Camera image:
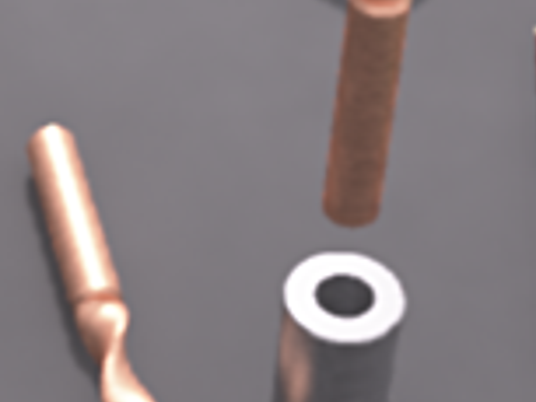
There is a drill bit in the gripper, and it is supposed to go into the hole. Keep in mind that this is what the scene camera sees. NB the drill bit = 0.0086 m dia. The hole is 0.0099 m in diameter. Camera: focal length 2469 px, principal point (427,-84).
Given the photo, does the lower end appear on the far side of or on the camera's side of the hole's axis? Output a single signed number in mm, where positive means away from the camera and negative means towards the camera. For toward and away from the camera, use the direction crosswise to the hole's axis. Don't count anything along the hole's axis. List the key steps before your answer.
Lower end at (350,211), hole at (344,295)
Gap along the axis ≈ 20.6 mm
Pushed straight in, it lands at (336,308)
Its miss has a component of 14.0 px towards the camera
Scale that way ≈ 4.76 px/mm
Offset = 14.0 / 4.76 = 2.9 mm
So: -2.9
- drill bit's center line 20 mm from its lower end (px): (364,110)
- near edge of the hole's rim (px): (341,319)
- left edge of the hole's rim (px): (312,291)
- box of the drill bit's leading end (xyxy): [327, 195, 373, 228]
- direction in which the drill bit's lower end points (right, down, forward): [-0.12, 0.79, 0.60]
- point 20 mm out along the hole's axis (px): (357,201)
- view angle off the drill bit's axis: 46°
